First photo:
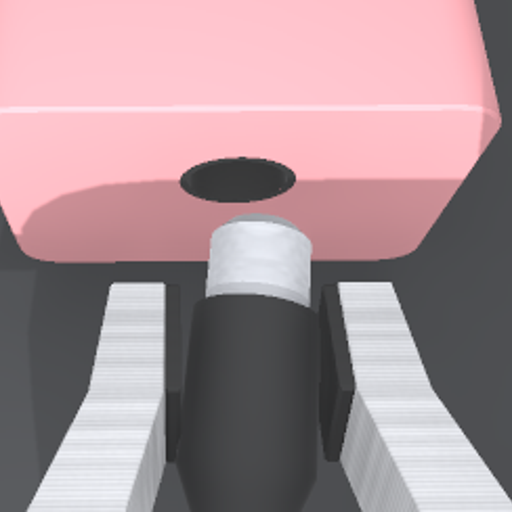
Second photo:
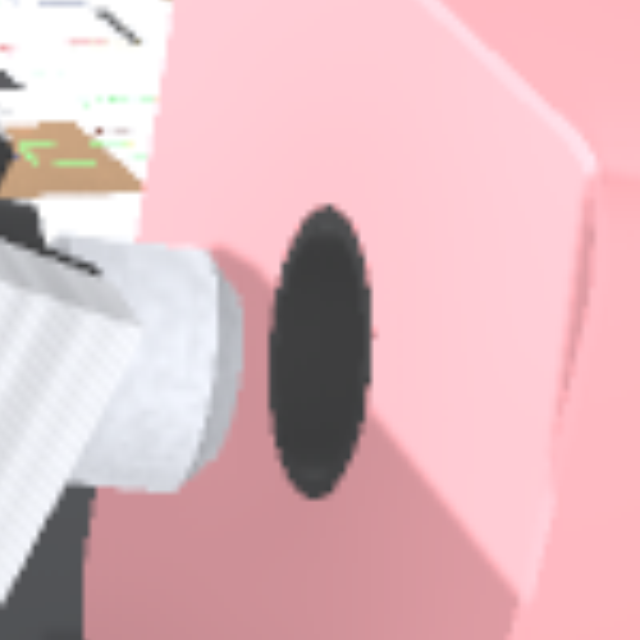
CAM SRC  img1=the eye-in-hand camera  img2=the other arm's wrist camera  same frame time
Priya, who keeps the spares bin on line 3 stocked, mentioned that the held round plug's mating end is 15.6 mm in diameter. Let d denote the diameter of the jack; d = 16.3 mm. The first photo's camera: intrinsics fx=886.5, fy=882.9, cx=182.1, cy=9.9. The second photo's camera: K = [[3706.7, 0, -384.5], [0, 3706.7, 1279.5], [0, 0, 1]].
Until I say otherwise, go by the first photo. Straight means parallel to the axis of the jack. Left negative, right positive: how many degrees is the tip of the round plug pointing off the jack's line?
7°
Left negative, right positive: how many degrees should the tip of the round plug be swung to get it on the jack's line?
-7°
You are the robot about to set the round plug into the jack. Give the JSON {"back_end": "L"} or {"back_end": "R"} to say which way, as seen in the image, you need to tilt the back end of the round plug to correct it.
{"back_end": "R"}
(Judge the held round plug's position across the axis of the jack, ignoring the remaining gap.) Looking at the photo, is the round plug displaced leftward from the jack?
No
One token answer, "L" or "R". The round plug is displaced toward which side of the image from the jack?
R
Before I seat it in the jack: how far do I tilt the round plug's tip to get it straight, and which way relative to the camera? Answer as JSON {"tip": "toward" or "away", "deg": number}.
{"tip": "toward", "deg": 4}
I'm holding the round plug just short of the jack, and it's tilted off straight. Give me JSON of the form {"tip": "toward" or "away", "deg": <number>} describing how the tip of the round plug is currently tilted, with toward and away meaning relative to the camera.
{"tip": "away", "deg": 4}
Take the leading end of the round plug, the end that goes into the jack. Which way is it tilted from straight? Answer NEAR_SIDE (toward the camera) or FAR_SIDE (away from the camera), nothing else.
FAR_SIDE
